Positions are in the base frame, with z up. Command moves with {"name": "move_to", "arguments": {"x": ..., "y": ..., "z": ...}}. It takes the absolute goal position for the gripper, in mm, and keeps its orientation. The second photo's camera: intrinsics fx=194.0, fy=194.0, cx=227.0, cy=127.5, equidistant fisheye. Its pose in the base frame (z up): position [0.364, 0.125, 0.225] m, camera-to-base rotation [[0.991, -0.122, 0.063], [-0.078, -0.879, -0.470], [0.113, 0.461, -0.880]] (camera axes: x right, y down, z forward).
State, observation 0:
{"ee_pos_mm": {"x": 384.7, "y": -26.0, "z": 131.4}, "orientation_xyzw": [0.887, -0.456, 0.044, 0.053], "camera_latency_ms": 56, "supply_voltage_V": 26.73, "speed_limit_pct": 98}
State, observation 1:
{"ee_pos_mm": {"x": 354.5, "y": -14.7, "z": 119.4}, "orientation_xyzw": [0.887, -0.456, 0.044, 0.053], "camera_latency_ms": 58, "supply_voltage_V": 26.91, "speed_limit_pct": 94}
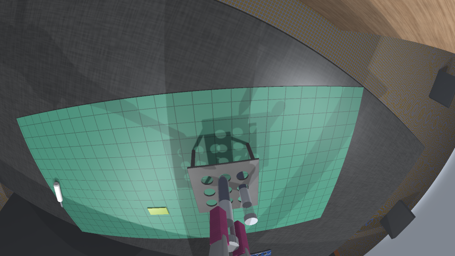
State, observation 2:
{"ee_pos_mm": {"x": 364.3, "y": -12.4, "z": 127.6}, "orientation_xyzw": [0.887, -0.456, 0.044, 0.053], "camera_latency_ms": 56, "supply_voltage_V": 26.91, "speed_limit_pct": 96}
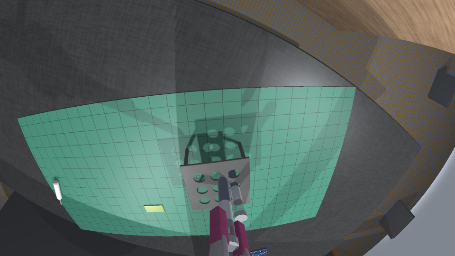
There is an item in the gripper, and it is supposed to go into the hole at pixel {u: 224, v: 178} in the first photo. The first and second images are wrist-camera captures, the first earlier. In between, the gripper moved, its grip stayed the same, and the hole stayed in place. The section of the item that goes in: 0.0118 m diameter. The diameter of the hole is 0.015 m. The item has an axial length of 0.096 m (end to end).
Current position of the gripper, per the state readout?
{"x": 364.3, "y": -12.4, "z": 127.6}

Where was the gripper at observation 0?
{"x": 384.7, "y": -26.0, "z": 131.4}

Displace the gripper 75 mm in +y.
{"name": "move_to", "arguments": {"x": 364.3, "y": 62.6, "z": 127.6}}
